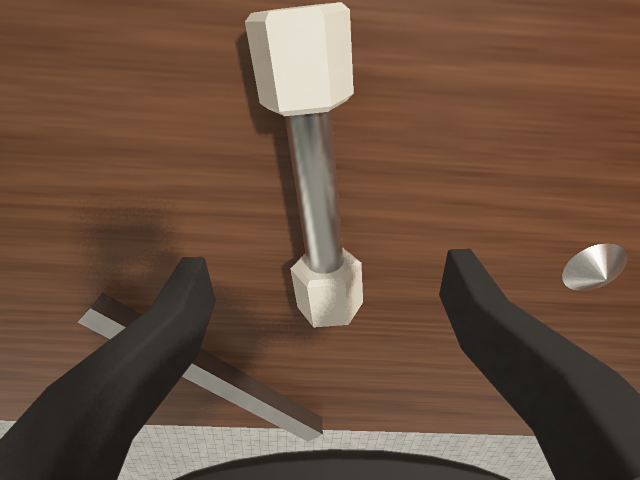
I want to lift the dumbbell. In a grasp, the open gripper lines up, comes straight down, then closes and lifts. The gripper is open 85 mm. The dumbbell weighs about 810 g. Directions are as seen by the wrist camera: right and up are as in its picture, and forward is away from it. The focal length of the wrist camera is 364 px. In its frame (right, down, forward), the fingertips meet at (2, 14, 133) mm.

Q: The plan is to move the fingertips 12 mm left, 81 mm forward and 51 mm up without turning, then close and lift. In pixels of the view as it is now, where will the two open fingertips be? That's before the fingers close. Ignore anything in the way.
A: (231, 179) and (376, 174)

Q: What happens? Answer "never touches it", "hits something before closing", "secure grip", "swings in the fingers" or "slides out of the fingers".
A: secure grip
